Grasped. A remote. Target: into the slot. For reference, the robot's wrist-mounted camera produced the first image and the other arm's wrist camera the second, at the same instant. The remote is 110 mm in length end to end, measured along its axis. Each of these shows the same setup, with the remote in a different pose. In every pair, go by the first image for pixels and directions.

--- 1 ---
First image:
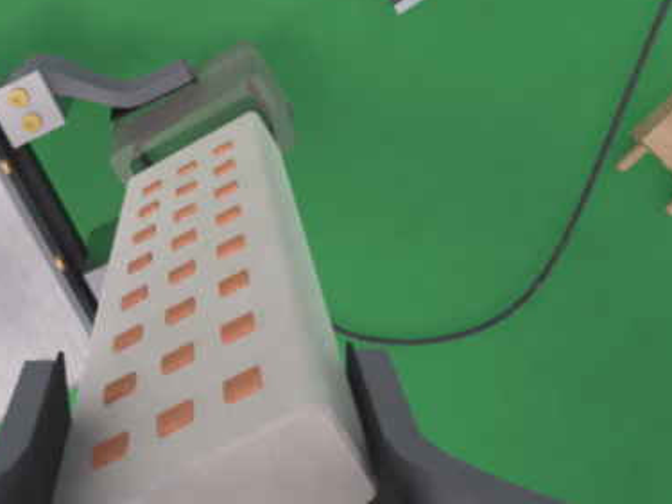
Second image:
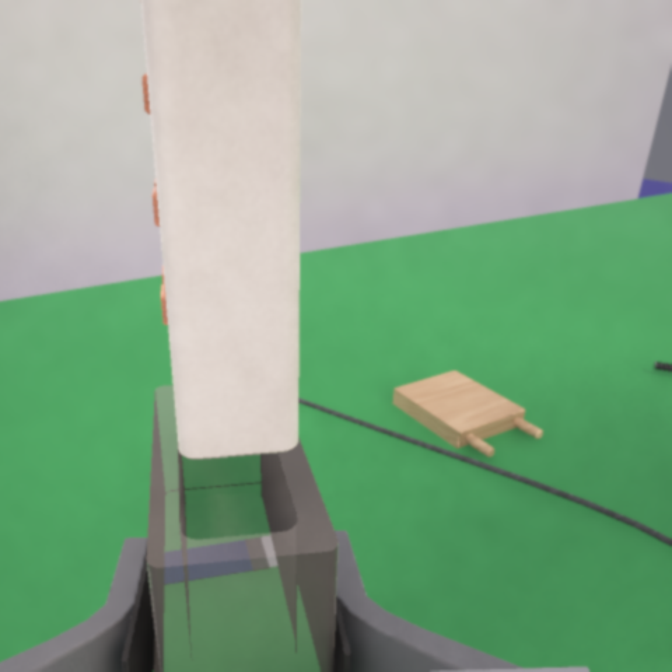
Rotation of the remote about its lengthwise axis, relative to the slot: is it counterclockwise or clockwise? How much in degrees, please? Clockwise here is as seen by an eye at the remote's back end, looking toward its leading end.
0°
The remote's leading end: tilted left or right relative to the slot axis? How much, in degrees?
0°
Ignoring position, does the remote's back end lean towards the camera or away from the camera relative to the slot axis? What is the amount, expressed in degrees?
0°

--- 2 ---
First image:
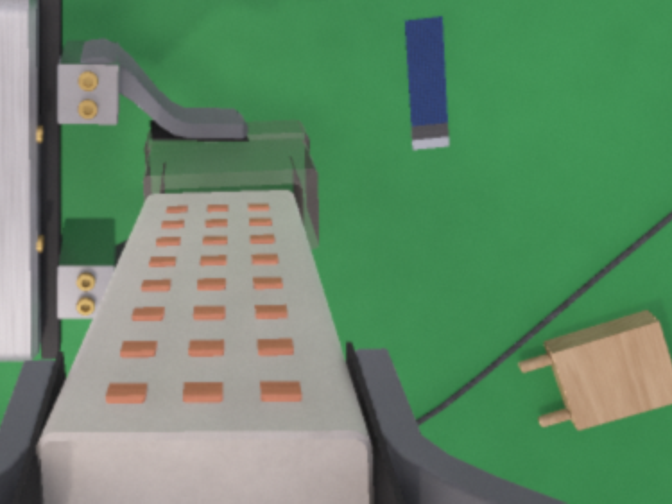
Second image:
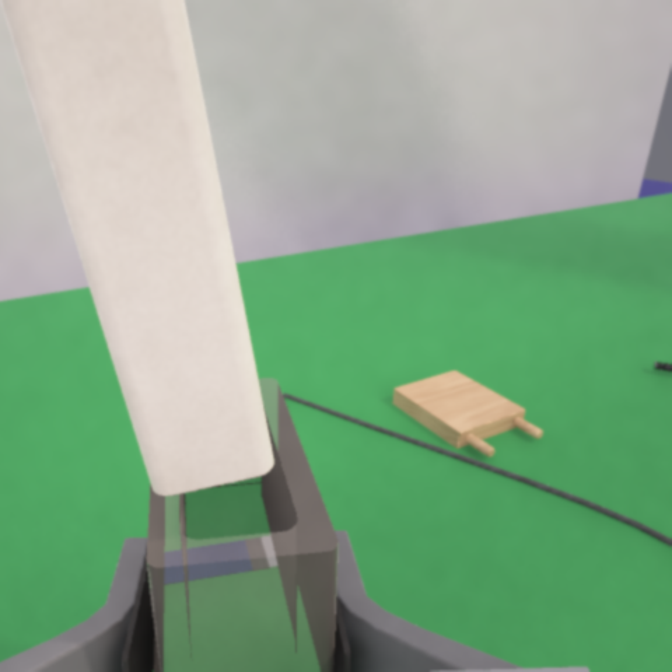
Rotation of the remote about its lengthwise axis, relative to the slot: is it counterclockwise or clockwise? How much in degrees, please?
0°
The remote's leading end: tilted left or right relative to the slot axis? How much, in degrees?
2° right
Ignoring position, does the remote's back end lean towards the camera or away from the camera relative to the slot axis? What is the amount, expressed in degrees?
9° towards
